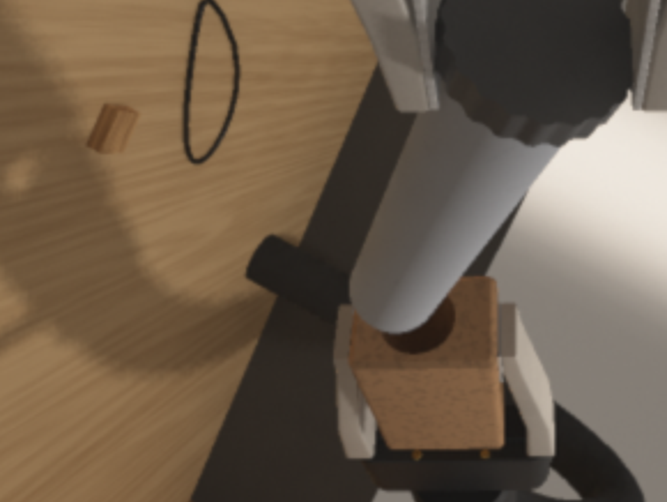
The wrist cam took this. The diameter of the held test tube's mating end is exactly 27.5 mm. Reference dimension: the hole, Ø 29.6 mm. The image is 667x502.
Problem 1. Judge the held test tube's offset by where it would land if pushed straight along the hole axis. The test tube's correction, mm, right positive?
5.0 mm
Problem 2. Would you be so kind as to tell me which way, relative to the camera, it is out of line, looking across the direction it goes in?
Toward the camera
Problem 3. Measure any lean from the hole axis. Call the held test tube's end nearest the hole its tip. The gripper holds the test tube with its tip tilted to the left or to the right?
The tip is tilted to the left.
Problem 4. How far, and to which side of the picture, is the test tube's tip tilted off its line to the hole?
15° to the left
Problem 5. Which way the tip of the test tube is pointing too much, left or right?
It points too much to the left.
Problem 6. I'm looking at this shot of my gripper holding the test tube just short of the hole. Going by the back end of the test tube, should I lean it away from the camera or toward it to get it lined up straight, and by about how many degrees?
Away from the camera, 15°
